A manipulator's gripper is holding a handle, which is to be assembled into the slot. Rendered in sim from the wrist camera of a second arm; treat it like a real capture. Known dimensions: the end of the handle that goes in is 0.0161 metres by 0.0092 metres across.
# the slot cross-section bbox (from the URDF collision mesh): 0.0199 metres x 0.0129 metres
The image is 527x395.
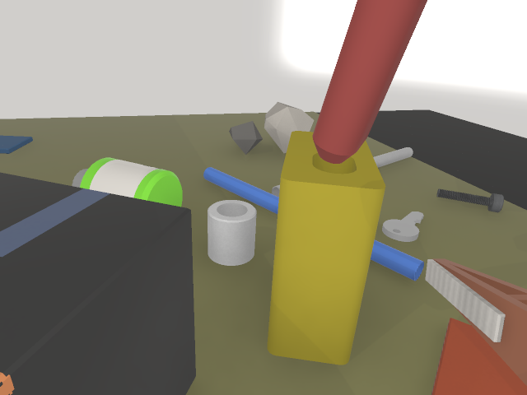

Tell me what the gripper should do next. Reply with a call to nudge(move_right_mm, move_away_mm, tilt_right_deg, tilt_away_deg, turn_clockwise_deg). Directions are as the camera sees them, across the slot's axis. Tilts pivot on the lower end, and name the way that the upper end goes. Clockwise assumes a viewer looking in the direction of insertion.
nudge(0.2, 33.4, -11, 13, -20)

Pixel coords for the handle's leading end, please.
(334, 151)

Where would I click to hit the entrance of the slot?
(333, 162)

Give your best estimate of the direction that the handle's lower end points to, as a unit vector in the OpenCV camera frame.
[-0.20, 0.75, 0.63]

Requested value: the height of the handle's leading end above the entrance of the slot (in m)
0.0133 m

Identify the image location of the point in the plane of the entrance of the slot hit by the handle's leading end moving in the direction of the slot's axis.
(326, 208)
